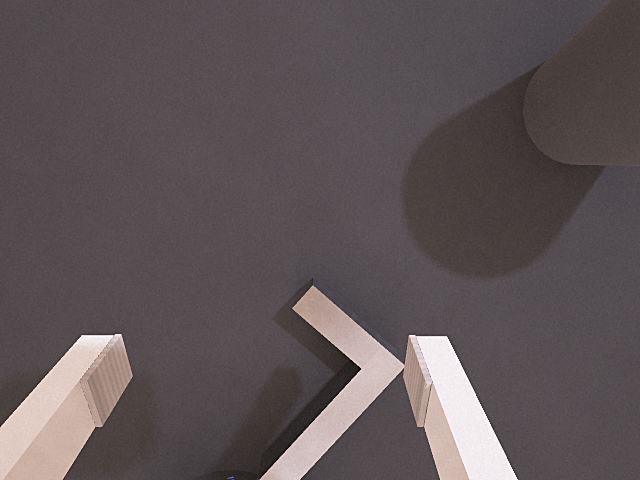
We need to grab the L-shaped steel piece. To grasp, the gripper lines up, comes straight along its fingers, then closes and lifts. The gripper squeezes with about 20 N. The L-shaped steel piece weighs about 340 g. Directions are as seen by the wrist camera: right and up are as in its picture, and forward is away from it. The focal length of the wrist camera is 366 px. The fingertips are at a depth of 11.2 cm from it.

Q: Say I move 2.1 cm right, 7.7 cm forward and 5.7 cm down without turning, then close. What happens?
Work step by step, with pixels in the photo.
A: Open fingertips: (247, 418) and (411, 418)
Their height above the table: 1.0 cm
Way in: clear.
The fingers overlap it by 1.4 cm from their tips.
Width at the pads: 3.3 cm
Once gripped, the pads press on it head-on.
Weight: about 340 g
Center of mass: (331, 383)
The pads can hold that.
Answer: It's held firmly, and lifts cleanly.
